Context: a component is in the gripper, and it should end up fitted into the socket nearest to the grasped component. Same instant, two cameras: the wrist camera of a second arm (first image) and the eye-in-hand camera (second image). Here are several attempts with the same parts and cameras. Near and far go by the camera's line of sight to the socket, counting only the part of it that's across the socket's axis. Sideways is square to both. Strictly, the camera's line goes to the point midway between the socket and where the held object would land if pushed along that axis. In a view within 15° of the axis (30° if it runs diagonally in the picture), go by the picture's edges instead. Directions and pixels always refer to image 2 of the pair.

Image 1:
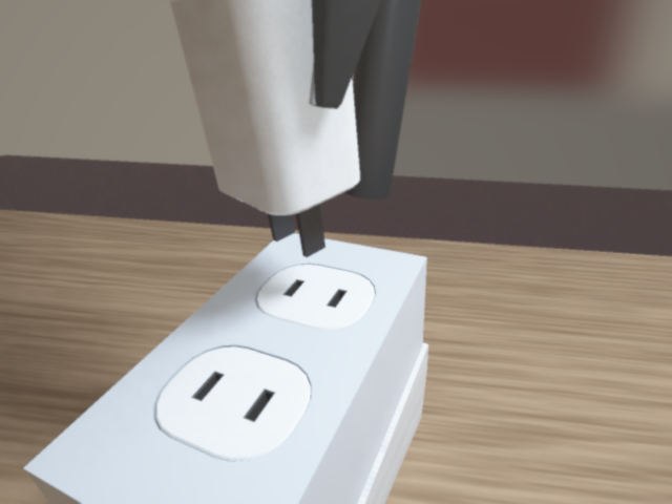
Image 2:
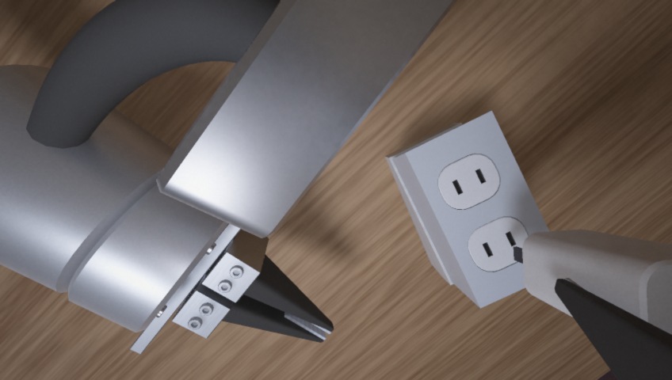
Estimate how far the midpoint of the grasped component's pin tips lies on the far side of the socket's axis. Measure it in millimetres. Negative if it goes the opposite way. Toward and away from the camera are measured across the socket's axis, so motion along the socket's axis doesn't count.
6

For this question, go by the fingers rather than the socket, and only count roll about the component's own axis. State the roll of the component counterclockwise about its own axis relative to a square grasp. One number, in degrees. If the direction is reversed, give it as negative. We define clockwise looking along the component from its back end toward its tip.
3

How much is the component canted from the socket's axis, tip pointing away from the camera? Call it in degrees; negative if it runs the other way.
-2

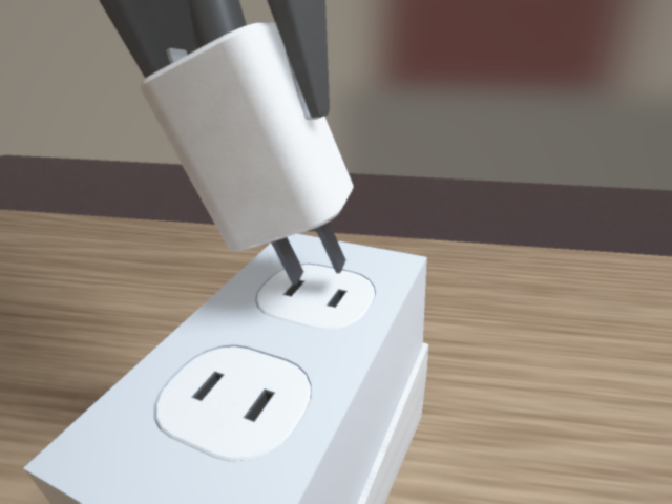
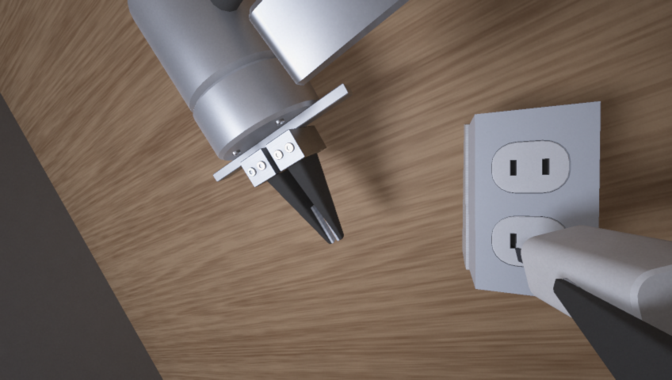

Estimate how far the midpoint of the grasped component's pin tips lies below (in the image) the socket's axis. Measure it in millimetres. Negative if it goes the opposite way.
3

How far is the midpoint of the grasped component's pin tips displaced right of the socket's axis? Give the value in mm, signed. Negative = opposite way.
0

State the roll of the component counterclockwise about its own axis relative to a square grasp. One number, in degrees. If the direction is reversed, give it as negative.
13
